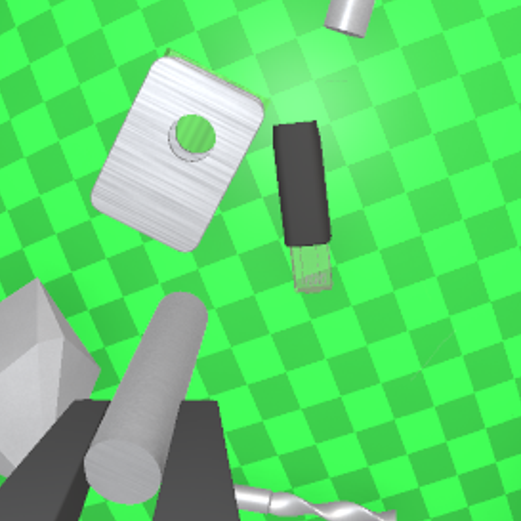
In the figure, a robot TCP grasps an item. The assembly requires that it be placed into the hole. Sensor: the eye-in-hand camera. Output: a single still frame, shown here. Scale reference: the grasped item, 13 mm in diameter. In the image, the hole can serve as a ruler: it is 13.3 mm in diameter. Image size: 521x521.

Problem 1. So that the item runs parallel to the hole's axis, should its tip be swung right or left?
left

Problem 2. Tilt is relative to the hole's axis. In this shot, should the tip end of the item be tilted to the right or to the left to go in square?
It should be tilted to the left.

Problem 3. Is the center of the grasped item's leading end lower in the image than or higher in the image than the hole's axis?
lower

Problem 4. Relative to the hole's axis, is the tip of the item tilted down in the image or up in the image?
up

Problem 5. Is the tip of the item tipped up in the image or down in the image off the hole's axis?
up

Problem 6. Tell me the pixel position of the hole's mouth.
(191, 138)

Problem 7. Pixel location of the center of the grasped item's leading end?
(181, 316)

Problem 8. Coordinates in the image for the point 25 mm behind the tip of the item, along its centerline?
(164, 361)

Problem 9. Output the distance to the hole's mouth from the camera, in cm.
19.7 cm

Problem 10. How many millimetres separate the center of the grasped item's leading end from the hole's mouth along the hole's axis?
Unclear from nearly end-on: about 25 to 46 mm. A side view would settle it.

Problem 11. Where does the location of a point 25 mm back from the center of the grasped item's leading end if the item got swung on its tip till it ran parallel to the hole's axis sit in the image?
(169, 358)

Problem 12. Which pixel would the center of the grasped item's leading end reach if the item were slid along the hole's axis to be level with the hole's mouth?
(194, 274)

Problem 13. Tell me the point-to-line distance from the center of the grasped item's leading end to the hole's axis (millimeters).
39.6
